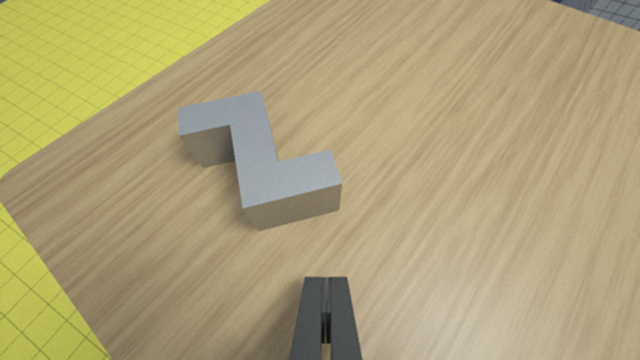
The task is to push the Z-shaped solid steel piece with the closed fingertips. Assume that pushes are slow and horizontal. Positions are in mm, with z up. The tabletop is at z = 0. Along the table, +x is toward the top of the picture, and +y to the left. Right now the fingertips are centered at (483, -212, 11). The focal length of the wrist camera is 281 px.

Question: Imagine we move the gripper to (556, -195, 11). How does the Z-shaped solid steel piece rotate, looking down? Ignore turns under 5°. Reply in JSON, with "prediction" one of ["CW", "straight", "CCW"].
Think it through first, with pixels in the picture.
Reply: The push goes from (326, 291) to (295, 159).
In the picture, it goes mostly up.
The center of mass is at (259, 159). Projected to the push's height, it's at (262, 165).
The push's line passes right of the center of mass.
Pushing up, right of the center of mass, turns it counterclockwise.
Answer: {"prediction": "CCW"}
